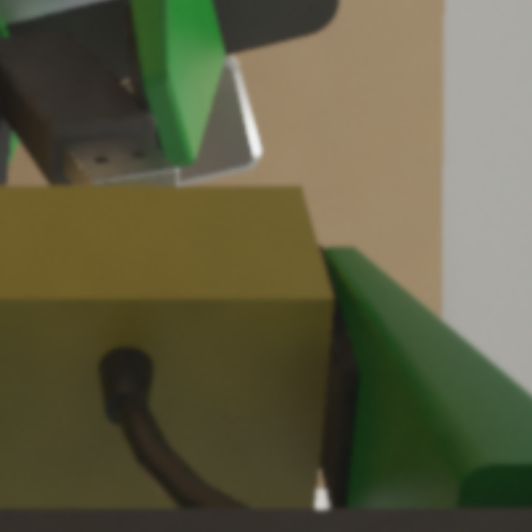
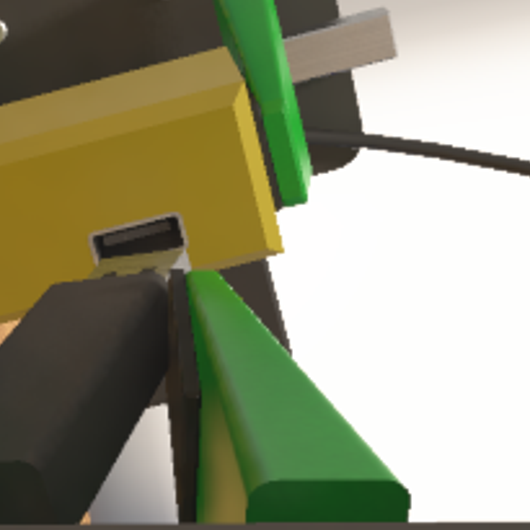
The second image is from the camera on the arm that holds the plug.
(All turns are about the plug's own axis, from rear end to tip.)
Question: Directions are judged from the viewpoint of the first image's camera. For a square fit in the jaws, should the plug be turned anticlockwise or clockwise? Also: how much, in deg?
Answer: Anticlockwise, 17 degrees
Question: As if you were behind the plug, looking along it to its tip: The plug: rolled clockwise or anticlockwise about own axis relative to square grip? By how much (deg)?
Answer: Anticlockwise, 17 degrees
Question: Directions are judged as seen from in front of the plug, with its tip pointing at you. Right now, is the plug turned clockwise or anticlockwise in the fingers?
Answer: Clockwise
